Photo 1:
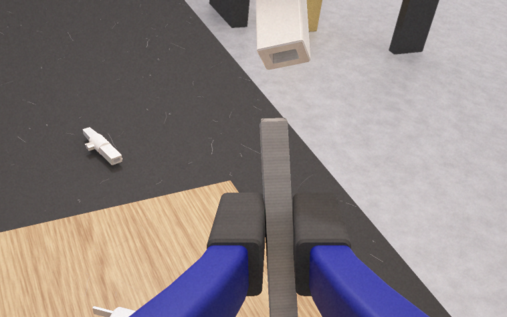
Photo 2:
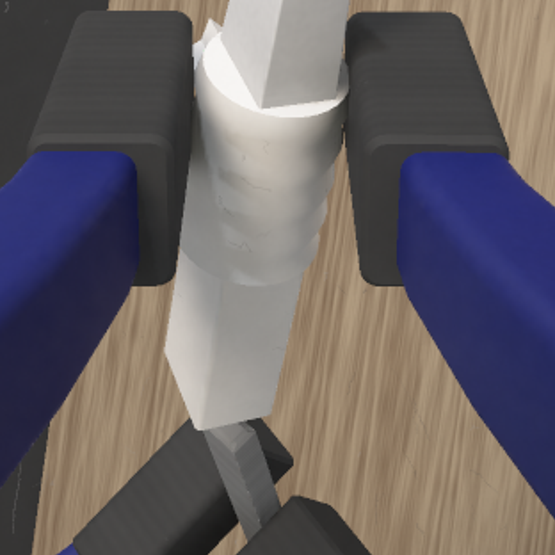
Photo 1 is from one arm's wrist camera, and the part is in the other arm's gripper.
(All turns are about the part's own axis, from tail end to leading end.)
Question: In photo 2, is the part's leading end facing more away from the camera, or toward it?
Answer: Away

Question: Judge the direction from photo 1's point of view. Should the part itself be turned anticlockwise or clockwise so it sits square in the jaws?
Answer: Anticlockwise

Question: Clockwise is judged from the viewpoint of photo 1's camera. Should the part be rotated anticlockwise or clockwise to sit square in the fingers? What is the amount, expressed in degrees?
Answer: 21 degrees anticlockwise

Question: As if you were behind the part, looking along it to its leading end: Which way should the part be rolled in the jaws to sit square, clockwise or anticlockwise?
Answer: Clockwise
